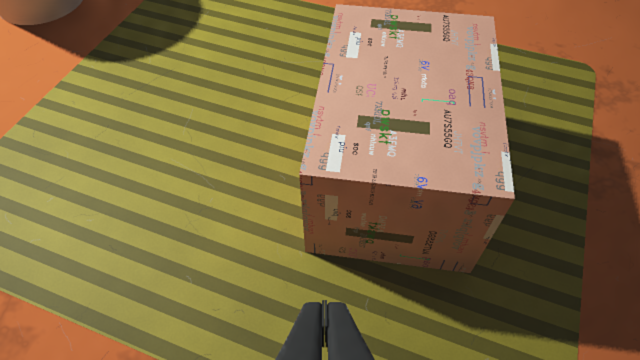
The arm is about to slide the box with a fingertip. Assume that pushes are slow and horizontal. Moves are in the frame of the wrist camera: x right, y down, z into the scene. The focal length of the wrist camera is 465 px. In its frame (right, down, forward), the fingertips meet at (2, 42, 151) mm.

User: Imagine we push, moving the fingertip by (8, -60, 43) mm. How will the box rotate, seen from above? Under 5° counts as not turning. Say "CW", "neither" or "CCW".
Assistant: CW

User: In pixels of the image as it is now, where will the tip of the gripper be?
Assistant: (343, 138)

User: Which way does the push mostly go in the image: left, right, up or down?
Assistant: up

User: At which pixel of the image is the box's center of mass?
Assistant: (400, 133)

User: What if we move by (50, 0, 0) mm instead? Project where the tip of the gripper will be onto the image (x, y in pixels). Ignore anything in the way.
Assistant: (478, 310)
